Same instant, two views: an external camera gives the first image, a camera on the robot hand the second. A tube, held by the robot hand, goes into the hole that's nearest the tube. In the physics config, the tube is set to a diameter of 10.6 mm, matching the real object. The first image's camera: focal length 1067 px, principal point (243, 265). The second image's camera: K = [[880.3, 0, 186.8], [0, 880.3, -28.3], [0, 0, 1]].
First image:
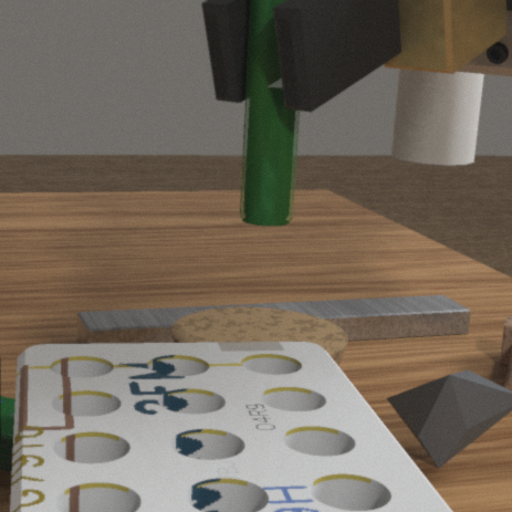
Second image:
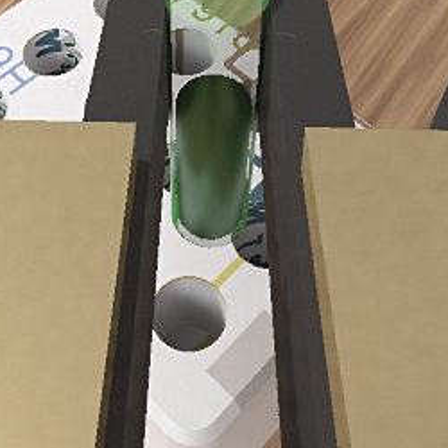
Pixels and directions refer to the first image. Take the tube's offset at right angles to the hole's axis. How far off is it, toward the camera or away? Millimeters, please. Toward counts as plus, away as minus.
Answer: -0.6 mm
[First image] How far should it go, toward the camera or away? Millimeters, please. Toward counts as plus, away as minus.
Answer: +0.6 mm
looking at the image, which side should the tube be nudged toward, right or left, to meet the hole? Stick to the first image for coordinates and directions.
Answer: right
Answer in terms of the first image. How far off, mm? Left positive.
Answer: 2.9 mm
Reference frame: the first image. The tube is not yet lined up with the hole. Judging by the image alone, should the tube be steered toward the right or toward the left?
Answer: Toward the right
